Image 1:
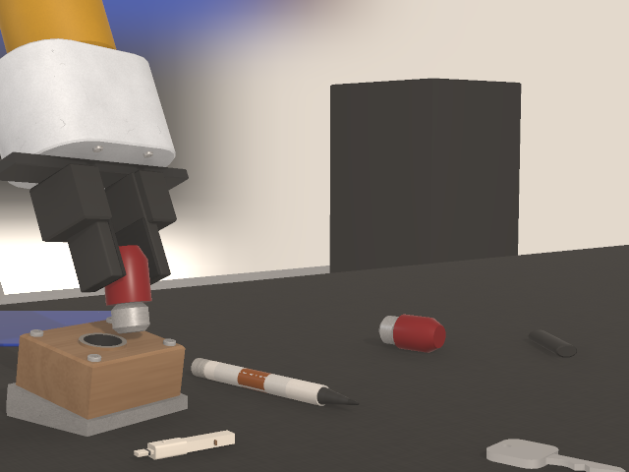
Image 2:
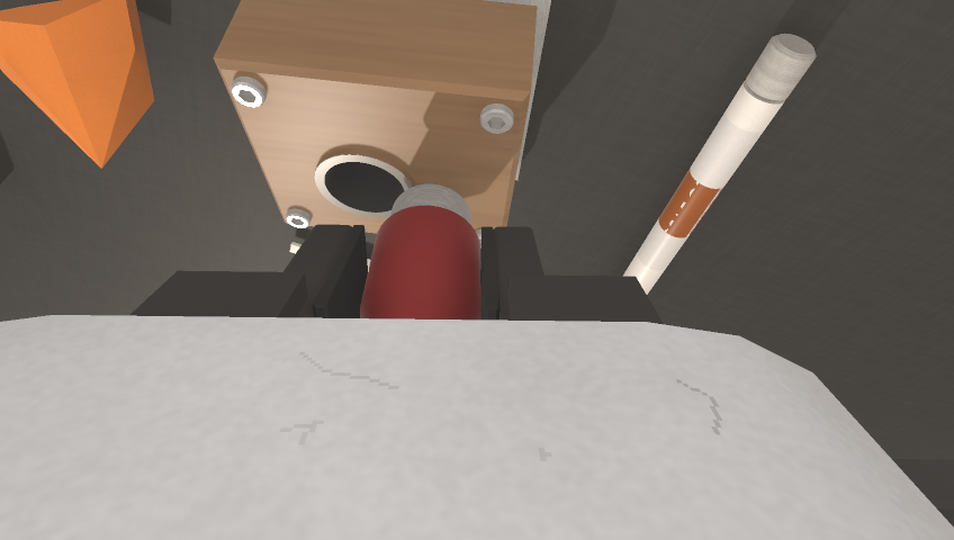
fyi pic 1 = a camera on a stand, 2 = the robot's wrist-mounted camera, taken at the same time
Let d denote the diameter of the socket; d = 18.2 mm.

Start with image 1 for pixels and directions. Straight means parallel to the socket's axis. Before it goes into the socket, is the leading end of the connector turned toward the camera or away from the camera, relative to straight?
toward
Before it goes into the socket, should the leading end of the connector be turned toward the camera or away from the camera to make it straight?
away
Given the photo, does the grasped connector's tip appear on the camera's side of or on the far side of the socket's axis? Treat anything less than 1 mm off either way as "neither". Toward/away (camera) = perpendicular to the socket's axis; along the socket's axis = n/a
Far side
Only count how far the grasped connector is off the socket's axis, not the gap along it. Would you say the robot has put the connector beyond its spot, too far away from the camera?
Yes
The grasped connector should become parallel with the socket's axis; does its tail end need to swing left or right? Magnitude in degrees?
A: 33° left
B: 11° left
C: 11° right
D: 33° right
C
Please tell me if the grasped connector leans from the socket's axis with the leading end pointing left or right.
Right
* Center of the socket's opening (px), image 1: (102, 340)
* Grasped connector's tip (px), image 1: (131, 332)
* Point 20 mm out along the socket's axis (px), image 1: (106, 299)
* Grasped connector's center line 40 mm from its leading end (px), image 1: (124, 250)
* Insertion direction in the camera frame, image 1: [-0.13, 0.97, 0.19]
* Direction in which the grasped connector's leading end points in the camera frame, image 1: [0.11, 0.99, -0.10]
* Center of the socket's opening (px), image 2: (364, 188)
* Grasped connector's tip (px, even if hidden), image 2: (431, 211)
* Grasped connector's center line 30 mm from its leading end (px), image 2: (422, 302)
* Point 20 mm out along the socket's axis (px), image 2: (345, 265)
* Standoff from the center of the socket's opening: 2.4 mm
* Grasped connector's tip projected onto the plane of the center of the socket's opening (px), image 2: (433, 203)
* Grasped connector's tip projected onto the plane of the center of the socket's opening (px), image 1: (131, 337)
